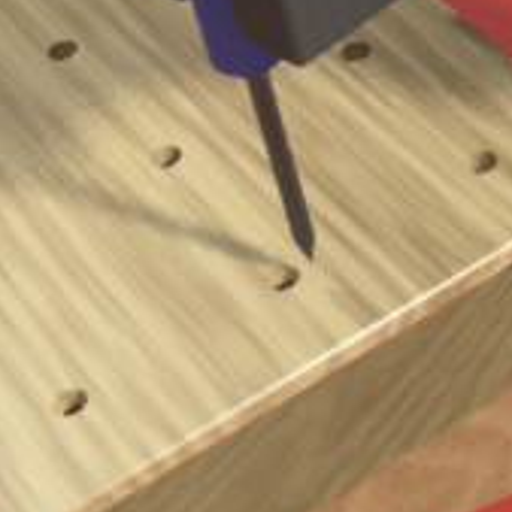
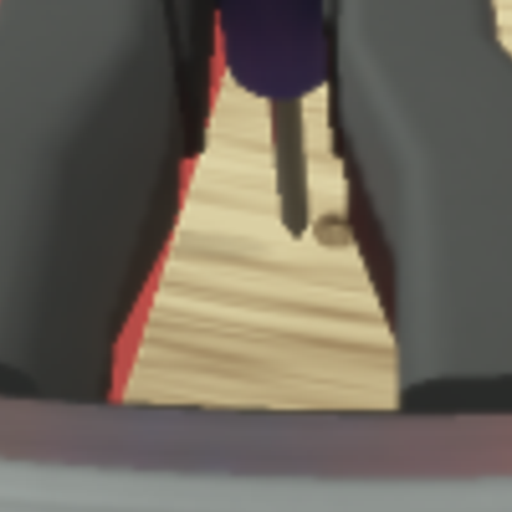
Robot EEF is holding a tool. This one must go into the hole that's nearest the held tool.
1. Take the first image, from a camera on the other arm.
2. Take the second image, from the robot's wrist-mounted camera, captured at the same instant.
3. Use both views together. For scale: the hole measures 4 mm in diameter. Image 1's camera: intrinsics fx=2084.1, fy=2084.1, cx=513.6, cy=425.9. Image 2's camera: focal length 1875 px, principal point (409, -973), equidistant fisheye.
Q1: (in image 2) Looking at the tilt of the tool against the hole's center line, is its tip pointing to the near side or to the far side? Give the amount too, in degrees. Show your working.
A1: Tip at (297, 239)
30 mm back along its center line: (280, 51)
If it were straight, that would be at (272, 48)
The difference has a component of 3.5 px to the near side
At about 10.78 px/mm, that's 3.5 / 10.78 = 0.3 mm
Its rear end leans asin(0.3 / 30) = 1° that way, so its tip points to the far side
=> 1 deg to the far side

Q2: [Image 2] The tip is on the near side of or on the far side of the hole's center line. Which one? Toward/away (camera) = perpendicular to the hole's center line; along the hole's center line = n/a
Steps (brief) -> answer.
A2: Image 2: tip at (297, 239), hole at (335, 229)
Image 1: tip at (311, 260), hole at (282, 278)
Let g be the gap along the axis, d the offset away from image 2's camera, and s the offset to the right in image 2
s ≈ -3.3 mm
In image 2 it looks -0.6 mm out along the axis: 0.49 g + 0.87 d + 0.02 s = -0.6
In image 1 it looks 0.9 mm out along the axis: 0.72 g - 0.41 d + 0.55 s = 0.9
Solving: g = 2.6 mm, d = -2.1 mm
=> Near side

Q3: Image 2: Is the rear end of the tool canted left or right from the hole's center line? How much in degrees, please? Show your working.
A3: Tip at (297, 239)
30 mm back along its center line: (280, 51)
If it were straight, that would be at (272, 48)
The difference has a component of 7.9 px right
At about 13.75 px/mm, that's 7.9 / 13.75 = 0.6 mm
Its rear end leans asin(0.6 / 30) = 1° that way, so its tip points left
=> 1 deg right

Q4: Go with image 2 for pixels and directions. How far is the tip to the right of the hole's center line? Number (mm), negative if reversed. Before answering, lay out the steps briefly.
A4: Tip at (297, 239), hole at (335, 229)
Gap along the axis ≈ 2.6 mm
Pushed straight in, it lands at (299, 252)
Its miss has a component of 38.3 px left
Scale that way ≈ 11.72 px/mm
Offset = 38.3 / 11.72 = 3.3 mm
=> -3.3
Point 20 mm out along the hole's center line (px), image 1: (241, 145)
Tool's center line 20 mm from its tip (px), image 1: (270, 123)
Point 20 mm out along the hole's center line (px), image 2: (323, 111)
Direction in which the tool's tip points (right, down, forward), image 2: [0.00, 0.91, 0.42]
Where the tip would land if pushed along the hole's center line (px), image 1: (316, 277)

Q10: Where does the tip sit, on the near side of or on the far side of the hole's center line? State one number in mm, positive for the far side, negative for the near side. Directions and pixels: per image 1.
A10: -1.4

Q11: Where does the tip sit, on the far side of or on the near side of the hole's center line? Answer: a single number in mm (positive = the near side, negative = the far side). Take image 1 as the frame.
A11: +1.4
